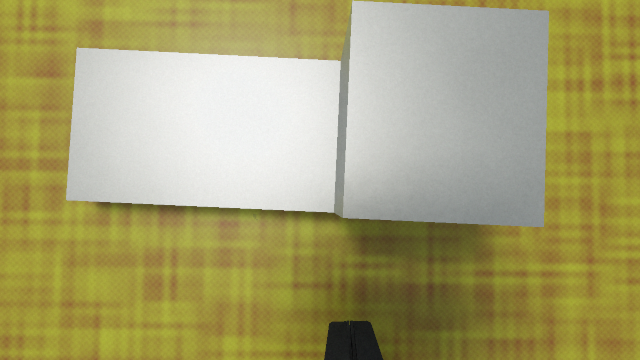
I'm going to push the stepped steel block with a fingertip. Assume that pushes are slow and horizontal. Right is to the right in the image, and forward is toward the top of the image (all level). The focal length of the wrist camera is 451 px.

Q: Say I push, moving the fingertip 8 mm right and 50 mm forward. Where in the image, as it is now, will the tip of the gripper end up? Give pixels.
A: (374, 157)

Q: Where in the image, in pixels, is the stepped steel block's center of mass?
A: (337, 133)

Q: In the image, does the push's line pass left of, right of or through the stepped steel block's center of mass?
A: Right of it

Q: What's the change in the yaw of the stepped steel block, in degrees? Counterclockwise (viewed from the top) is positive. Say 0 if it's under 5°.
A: 12

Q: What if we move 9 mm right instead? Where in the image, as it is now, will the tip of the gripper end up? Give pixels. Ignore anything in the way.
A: (378, 324)
